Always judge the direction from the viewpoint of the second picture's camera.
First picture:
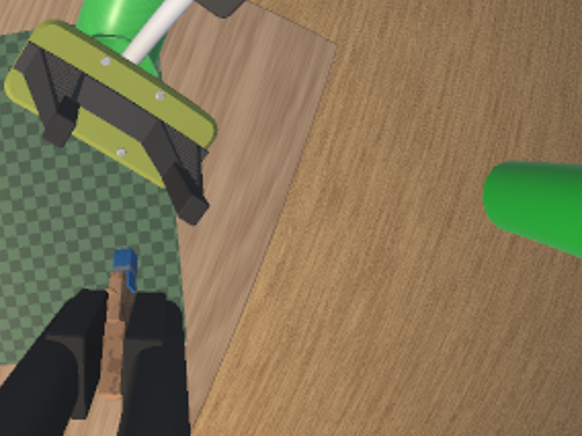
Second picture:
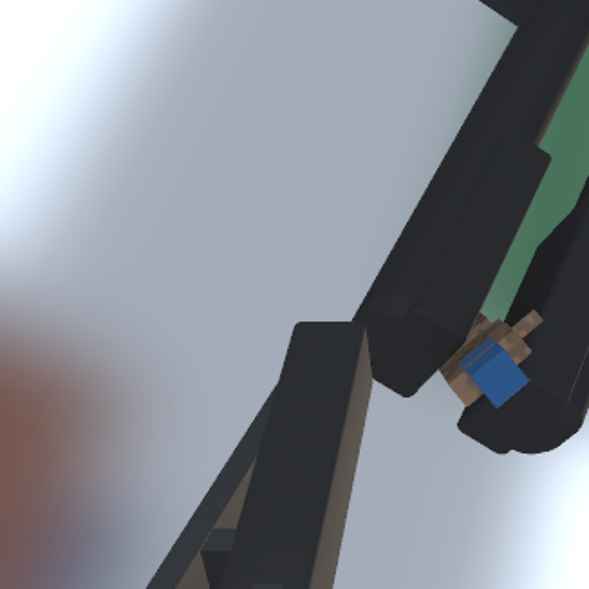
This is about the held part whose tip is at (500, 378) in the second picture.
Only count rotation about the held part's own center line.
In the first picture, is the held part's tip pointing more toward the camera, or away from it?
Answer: Away

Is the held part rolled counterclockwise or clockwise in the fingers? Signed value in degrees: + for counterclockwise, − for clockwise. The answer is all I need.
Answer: -18

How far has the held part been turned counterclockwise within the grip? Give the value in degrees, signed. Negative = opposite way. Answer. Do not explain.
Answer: -18
